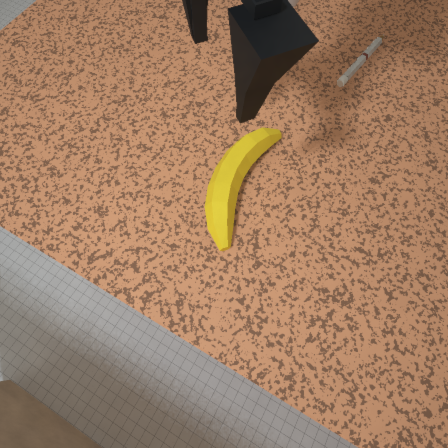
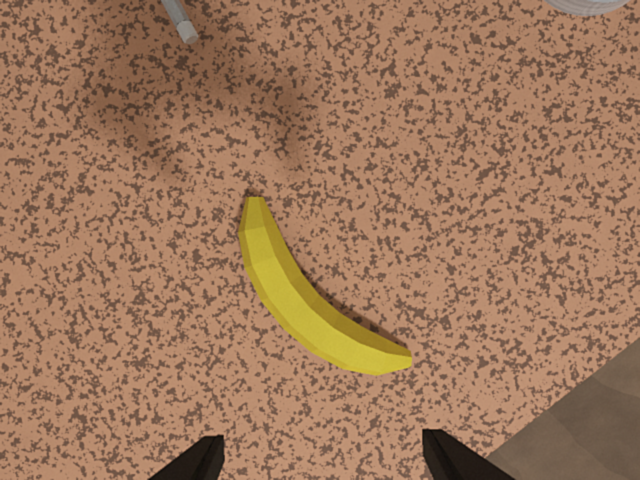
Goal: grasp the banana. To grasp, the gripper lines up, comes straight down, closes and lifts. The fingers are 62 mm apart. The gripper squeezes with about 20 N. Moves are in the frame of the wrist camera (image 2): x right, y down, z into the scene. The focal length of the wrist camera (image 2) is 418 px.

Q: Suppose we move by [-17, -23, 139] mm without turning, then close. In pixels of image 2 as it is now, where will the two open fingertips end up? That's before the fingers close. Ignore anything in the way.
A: [247, 304] and [343, 301]

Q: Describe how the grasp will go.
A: It's held firmly, and lifts cleanly.
